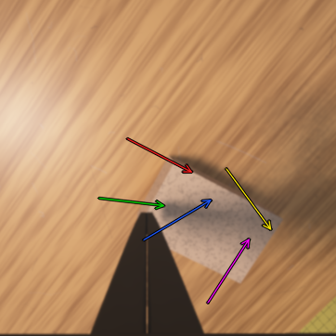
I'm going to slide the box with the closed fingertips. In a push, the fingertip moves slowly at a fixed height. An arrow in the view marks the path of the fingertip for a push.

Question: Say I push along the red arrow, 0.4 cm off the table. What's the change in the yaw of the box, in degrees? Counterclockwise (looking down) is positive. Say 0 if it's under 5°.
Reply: -18
